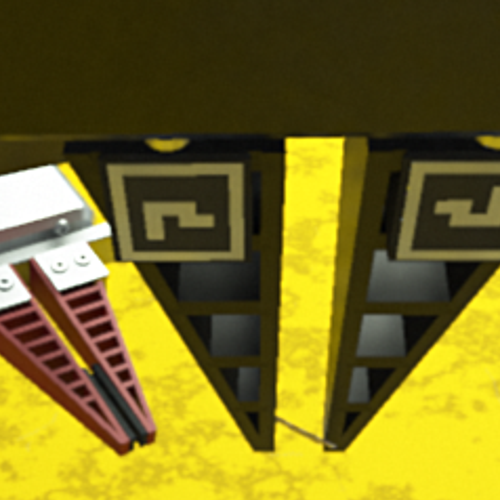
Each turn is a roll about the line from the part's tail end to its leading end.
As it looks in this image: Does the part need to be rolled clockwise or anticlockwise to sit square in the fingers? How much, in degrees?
Anticlockwise, 27°

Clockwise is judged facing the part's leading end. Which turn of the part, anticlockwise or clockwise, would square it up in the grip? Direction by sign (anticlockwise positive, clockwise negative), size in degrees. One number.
-27

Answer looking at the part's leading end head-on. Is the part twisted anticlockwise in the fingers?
Yes

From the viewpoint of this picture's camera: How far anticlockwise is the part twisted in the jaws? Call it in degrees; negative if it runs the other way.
-27
